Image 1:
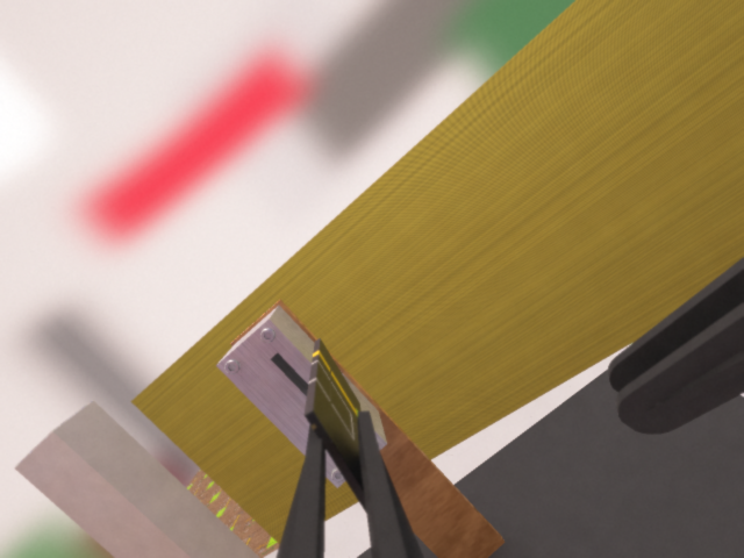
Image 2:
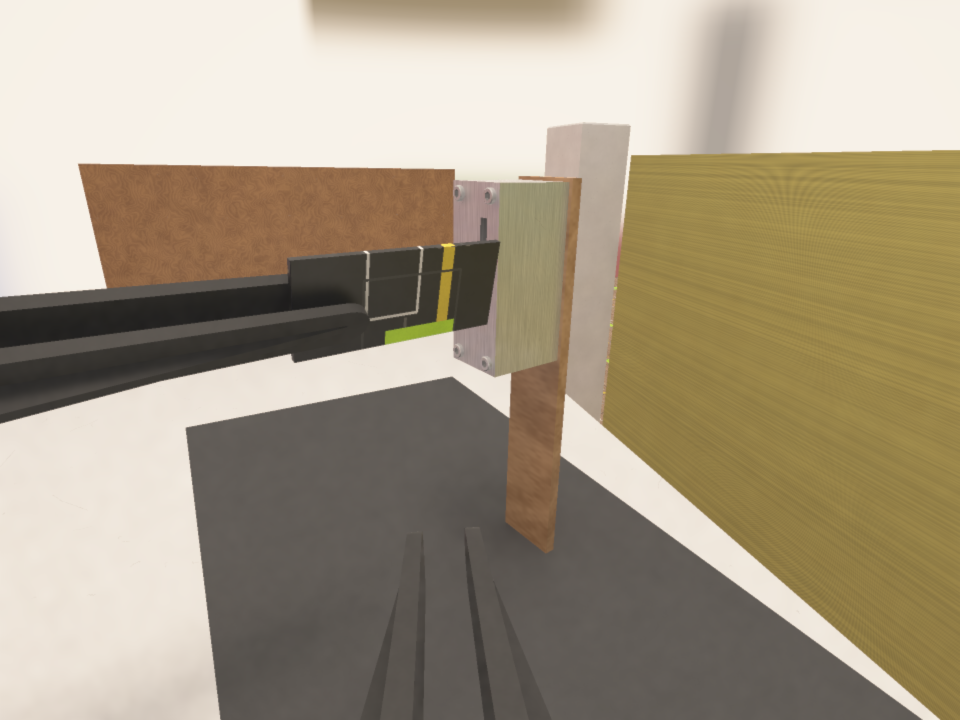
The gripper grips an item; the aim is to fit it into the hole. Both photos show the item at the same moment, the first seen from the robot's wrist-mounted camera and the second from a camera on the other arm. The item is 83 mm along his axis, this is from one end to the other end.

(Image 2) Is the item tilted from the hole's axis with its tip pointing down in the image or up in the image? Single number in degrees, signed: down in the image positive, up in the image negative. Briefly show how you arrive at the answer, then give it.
Tip at (492, 283)
50 mm back along its center line: (382, 299)
If it were straight, that would be at (382, 299)
The difference has a component of 0.0 px down in the image
At about 2.83 px/mm, that's 0.0 / 2.83 = 0.0 mm
Its tail end leans asin(0.0 / 50) = 0° that way
So: 0

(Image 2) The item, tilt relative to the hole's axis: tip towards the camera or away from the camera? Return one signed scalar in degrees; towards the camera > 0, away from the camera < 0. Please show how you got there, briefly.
Tip at (492, 283)
50 mm back along its center line: (382, 299)
If it were straight, that would be at (382, 299)
The difference has a component of 0.0 px away from the camera
At about 1.25 px/mm, that's 0.0 / 1.25 = 0.0 mm
Its tail end leans asin(0.0 / 50) = 0° that way
So: 0

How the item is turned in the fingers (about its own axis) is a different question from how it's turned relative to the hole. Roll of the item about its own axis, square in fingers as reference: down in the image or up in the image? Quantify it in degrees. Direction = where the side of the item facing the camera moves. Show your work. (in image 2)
Across its tip, its midline runs from (485, 323) to (498, 240)
Square in the fingers, that would run from (475, 311) to (511, 252)
So it's rolled about 27° up in the image
So: 27° up

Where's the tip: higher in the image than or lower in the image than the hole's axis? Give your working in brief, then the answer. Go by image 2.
Tip at (492, 283), hole at (482, 262)
Gap along the axis ≈ 9.6 mm
Pushed straight in, it lands at (509, 280)
Its miss has a component of 22.0 px down in the image
Scale that way ≈ 2.34 px/mm
Offset = 22.0 / 2.34 = 9.4 mm
So: Lower

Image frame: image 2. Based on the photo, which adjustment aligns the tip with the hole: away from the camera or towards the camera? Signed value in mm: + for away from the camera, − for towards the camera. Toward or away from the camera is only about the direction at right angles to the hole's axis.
17.0

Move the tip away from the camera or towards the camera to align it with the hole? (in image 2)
Away

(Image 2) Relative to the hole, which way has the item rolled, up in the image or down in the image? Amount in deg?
11° down

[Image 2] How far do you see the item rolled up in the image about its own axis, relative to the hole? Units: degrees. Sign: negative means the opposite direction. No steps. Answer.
-11
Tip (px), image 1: (337, 372)
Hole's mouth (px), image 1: (301, 384)
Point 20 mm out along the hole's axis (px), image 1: (298, 399)
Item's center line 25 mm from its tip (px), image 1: (338, 391)
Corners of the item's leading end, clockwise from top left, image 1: (315, 340), (320, 337), (359, 402), (354, 405)
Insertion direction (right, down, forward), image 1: [-0.09, -0.10, 0.99]
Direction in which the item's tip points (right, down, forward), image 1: [-0.09, -0.10, 0.99]
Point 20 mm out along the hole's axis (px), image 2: (445, 266)
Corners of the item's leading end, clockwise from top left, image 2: (496, 239), (500, 241), (487, 324), (483, 321)
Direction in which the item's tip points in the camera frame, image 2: [0.79, -0.20, 0.57]
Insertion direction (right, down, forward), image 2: [0.79, -0.20, 0.57]
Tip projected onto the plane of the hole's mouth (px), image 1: (337, 366)
